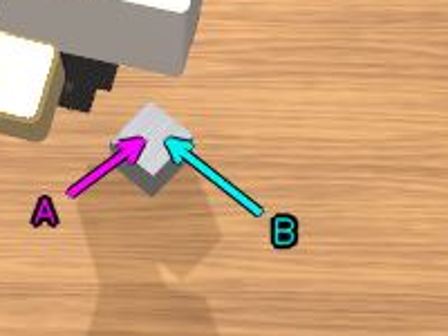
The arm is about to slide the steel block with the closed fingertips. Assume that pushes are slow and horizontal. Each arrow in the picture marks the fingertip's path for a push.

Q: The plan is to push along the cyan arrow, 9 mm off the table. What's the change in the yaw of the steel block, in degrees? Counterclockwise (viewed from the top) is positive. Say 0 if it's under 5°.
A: 32
